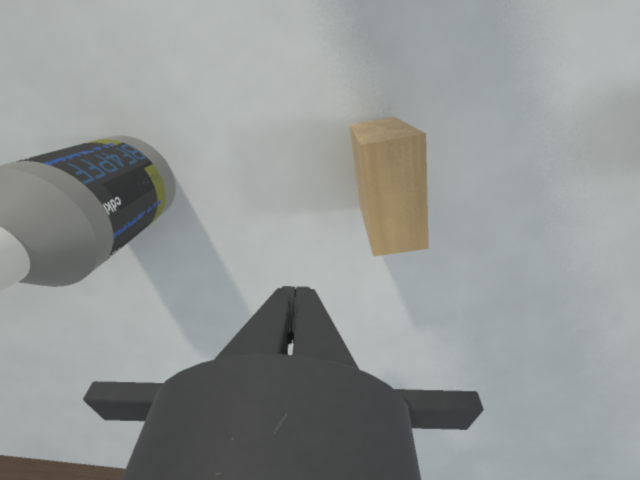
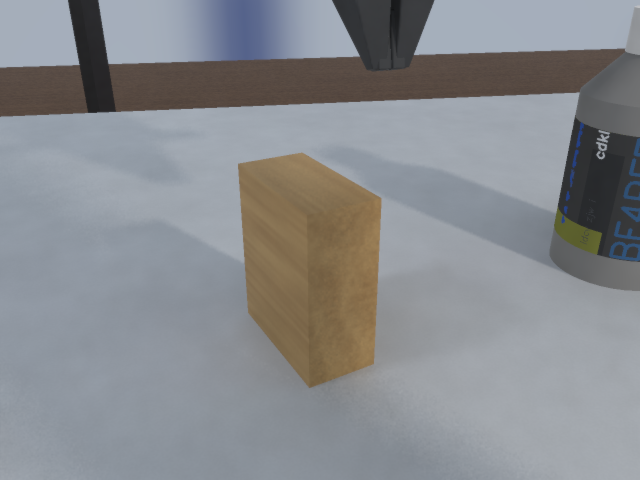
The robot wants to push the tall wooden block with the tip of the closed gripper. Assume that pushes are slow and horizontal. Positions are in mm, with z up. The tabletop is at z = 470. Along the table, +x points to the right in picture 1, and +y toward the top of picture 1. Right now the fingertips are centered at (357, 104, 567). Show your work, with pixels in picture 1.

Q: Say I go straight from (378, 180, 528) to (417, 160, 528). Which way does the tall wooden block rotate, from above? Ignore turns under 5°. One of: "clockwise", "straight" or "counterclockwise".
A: Center of mass: (384, 180)
Path: (348, 90) to (432, 140)
Looking along the push, its line passes 29 mm left of the center of mass.
Pushing on the left turns it clockwise.
Answer: clockwise
